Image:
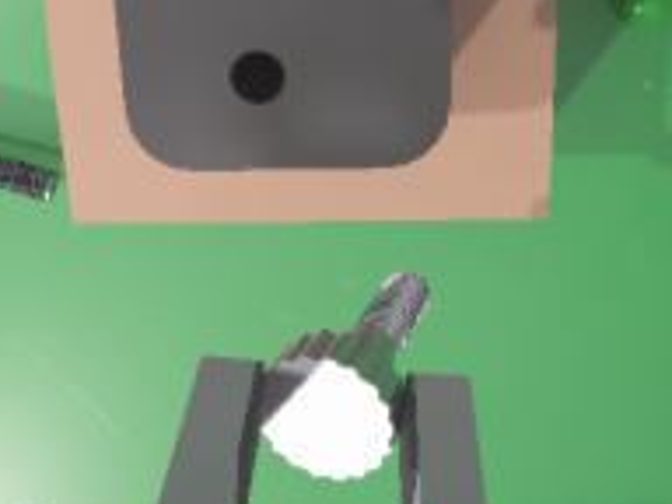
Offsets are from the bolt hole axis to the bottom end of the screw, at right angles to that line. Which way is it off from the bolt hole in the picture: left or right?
Right
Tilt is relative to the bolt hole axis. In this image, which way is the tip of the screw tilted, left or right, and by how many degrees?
Right, 18.6 degrees
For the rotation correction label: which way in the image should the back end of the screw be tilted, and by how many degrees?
Right, 18.6°
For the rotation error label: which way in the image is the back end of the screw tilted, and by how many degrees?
Left, 18.6°
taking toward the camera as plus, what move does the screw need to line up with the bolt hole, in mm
+31.4 mm
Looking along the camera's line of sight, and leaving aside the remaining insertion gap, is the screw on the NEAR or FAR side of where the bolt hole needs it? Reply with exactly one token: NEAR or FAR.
FAR
